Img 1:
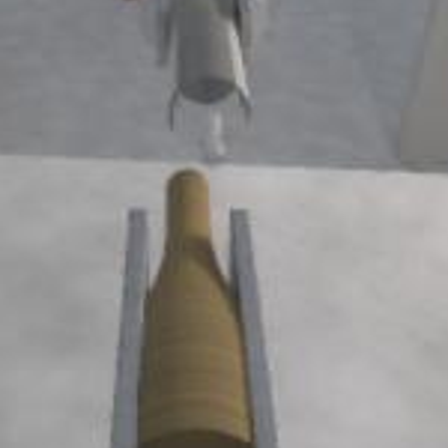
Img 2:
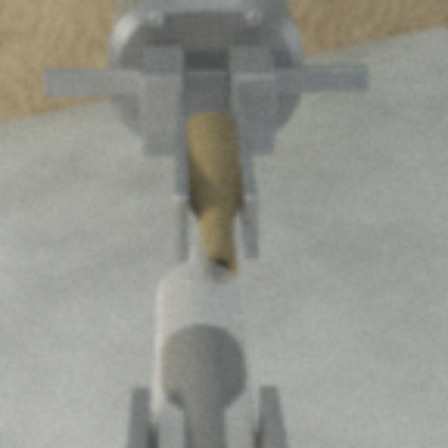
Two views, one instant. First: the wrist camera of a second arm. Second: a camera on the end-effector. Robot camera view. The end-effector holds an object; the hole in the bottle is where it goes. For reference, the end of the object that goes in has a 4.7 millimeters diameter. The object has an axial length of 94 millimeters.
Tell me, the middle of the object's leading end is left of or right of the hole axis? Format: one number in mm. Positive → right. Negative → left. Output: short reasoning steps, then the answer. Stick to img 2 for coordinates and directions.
Tip at [198, 250], hole at [220, 269]
Gap along the axis ≈ 0.8 mm
Pushed straight in, it lands at [198, 248]
Its miss has a component of 20.5 px left
Scale that way ≈ 4.36 px/mm
Offset = 20.5 / 4.36 = 4.7 mm
Final answer: -4.7
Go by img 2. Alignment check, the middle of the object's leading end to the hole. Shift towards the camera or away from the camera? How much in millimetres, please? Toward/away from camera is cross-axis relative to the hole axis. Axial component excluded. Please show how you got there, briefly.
Img 2: tip at [198, 250], hole at [220, 269]
Img 1: tip at [212, 160], hole at [187, 188]
Let g be the gap along the axis, d the offset away from img 2's camera, and s the offset to the right in img 2
s ≈ -4.7 mm
In img 2 it looks -4.7 mm out along the axis: 0.52 g + 0.86 d + 0.02 s = -4.7
In img 1 it looks 5.1 mm out along the axis: 0.51 g - 0.86 d + 0.06 s = 5.1
Solving: g = 0.8 mm, d = -5.8 mm
Final answer: 5.8 mm away
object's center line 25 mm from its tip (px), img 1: [208, 103]
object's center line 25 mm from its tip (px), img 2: [200, 311]
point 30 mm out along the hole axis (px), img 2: [225, 346]
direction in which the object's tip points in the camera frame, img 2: [0.00, -0.38, 0.92]
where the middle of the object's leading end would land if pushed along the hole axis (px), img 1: [212, 162]
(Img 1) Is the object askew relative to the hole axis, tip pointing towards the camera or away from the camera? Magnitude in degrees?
0°
